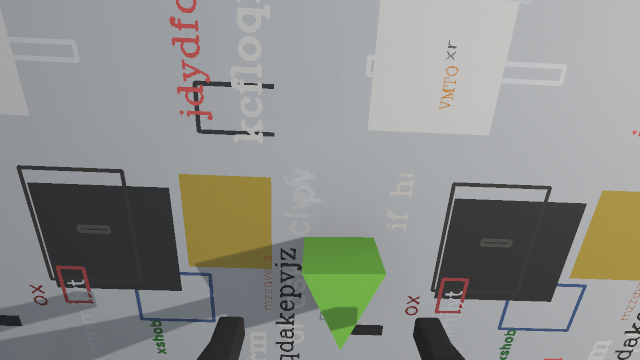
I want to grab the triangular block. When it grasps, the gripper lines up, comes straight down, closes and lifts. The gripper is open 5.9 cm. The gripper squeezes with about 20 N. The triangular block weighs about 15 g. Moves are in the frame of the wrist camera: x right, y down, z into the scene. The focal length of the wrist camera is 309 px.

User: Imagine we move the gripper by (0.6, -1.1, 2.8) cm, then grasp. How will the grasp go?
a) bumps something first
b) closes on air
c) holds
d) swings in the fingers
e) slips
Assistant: c

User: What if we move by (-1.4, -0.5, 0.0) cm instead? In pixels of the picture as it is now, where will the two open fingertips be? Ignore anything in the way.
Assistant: (205, 311) and (374, 312)
